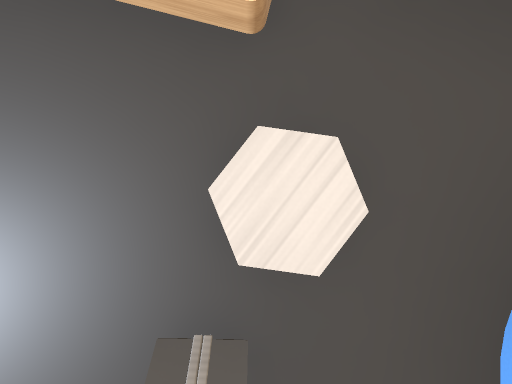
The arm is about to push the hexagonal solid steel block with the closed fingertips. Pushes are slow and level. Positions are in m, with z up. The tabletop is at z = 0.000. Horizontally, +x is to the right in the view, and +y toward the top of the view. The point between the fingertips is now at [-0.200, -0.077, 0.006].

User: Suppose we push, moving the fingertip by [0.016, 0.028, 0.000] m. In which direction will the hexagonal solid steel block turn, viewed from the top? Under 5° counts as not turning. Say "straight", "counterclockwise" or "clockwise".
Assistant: straight
